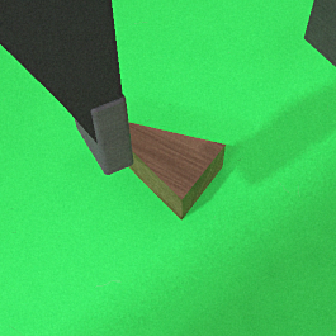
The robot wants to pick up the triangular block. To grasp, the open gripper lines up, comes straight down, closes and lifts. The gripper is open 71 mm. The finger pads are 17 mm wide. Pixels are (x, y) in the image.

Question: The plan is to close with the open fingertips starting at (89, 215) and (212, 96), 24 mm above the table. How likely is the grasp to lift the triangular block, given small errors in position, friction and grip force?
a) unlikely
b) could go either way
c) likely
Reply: a
